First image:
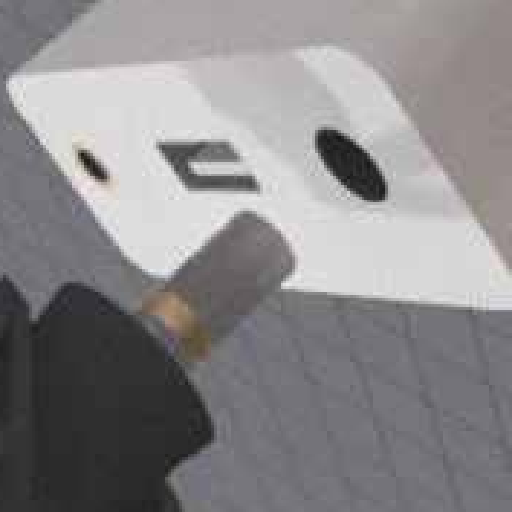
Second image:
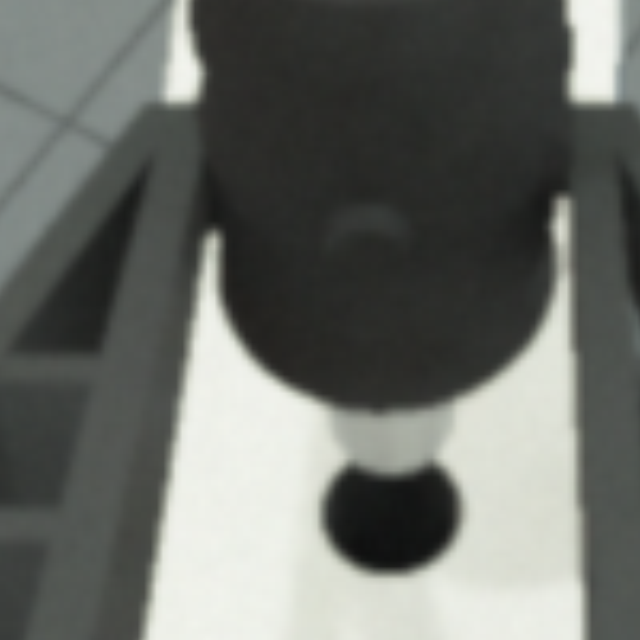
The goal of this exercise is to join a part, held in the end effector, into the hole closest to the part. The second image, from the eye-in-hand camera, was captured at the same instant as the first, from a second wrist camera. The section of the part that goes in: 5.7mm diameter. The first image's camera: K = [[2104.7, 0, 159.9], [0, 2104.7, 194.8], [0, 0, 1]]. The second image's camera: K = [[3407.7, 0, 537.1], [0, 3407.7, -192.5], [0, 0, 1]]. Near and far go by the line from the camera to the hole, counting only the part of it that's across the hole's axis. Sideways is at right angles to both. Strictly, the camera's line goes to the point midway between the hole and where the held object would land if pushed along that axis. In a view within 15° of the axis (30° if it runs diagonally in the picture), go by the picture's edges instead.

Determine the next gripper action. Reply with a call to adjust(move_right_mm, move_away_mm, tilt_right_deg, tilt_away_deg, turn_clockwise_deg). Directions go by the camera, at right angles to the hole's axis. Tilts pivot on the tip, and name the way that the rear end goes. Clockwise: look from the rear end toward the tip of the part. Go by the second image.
adjust(-0.2, 0.0, 0, 0, 0)
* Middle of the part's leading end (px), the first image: (267, 240)
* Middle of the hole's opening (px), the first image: (350, 165)
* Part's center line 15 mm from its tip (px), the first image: (116, 382)
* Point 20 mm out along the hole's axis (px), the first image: (156, 350)
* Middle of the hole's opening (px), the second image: (391, 511)
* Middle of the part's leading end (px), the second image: (392, 420)
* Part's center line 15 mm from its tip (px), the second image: (386, 239)
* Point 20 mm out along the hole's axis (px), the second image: (381, 285)
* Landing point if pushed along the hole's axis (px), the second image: (396, 511)
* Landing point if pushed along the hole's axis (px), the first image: (349, 163)
